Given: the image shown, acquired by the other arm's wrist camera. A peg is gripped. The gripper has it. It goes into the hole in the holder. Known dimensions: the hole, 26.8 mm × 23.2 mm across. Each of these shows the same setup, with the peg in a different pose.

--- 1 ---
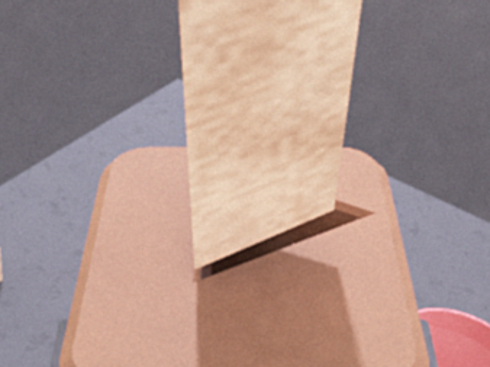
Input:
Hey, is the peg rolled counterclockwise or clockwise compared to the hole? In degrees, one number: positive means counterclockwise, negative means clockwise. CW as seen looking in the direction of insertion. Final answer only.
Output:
2.2
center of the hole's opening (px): (257, 213)

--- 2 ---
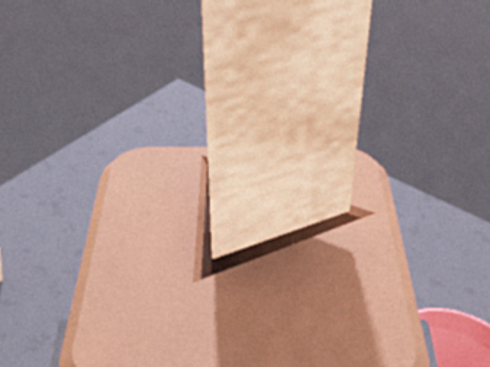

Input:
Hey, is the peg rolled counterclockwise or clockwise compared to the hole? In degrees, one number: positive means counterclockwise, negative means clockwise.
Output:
1.2
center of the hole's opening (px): (257, 213)

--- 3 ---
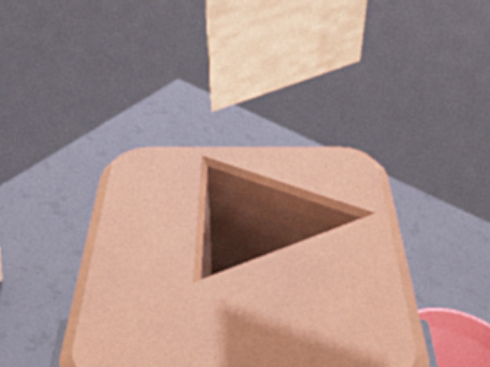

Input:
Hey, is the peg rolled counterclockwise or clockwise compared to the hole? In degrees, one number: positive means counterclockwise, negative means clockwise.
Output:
3.4
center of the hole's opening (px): (257, 213)

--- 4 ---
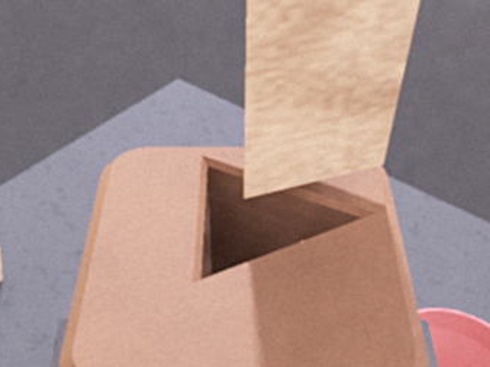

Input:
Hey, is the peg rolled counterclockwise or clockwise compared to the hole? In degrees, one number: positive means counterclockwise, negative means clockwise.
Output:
-10.9
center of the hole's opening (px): (257, 213)

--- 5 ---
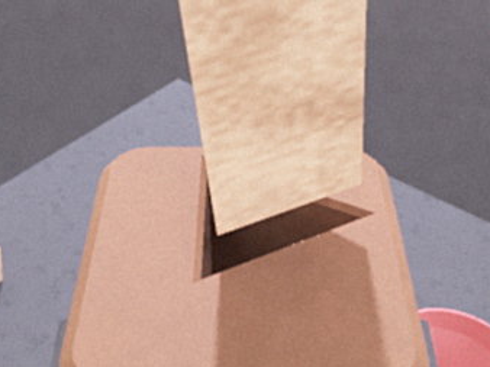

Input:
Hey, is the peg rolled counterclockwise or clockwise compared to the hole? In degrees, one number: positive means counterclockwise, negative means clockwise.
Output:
-6.9
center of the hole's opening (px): (257, 213)

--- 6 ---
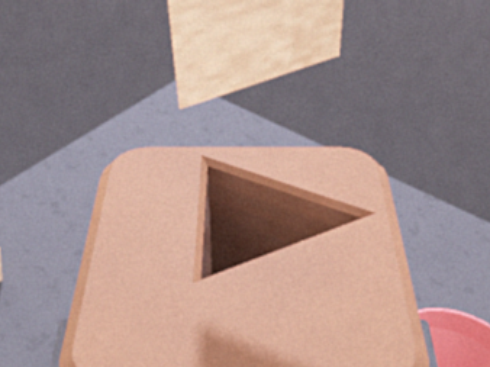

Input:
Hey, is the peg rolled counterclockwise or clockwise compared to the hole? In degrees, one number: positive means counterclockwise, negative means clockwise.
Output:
0.0
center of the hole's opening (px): (257, 213)

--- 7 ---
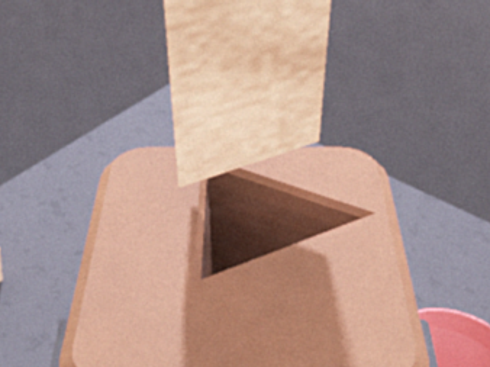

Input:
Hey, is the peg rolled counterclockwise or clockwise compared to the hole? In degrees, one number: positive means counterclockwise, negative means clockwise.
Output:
0.0
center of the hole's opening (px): (257, 213)

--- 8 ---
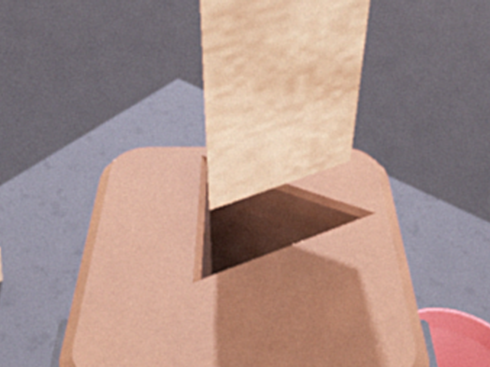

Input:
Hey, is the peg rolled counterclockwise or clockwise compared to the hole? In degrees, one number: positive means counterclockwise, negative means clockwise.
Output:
0.0
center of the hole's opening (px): (257, 213)
